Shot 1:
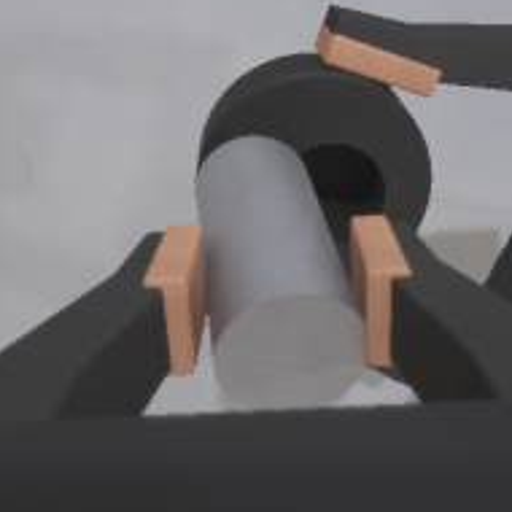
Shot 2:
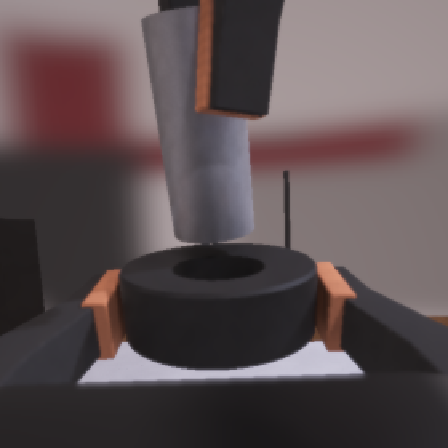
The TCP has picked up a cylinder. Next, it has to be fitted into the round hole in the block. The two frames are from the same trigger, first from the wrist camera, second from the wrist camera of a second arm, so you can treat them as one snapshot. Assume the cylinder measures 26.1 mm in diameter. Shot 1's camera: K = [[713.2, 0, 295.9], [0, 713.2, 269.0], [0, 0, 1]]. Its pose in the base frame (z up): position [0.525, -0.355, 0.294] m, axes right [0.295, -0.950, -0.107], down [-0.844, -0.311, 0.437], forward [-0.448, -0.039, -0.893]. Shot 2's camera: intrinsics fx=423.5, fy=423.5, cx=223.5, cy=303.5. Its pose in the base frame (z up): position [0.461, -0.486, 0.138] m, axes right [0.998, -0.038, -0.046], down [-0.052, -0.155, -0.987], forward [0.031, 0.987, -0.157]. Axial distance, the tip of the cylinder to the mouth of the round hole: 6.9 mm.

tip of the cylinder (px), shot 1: [252, 188]
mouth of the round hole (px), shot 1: [331, 196]
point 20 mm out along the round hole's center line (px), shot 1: [342, 232]
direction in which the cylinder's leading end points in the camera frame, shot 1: [-0.16, -0.56, 0.81]
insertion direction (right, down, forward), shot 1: [-0.08, -0.49, 0.87]
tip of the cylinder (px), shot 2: [214, 230]
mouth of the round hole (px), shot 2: [218, 266]
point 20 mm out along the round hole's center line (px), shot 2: [215, 195]
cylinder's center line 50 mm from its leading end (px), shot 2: [194, 53]
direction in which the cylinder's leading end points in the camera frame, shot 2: [0.10, 0.89, 0.45]
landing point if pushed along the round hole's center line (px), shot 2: [215, 251]
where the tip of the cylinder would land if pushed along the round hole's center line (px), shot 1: [251, 177]

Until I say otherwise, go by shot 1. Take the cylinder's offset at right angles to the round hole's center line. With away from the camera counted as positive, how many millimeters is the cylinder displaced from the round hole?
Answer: -8.7 mm

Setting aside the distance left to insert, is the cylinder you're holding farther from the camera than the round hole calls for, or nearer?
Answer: Nearer

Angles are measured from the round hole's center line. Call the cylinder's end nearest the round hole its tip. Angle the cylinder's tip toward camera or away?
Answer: away

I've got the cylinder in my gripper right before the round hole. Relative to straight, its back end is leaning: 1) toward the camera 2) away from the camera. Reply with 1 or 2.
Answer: 2

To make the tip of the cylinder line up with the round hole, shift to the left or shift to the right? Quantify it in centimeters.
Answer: right, 1.80 cm

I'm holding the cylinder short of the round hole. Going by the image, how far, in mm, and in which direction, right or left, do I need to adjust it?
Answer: 18.0 mm, right
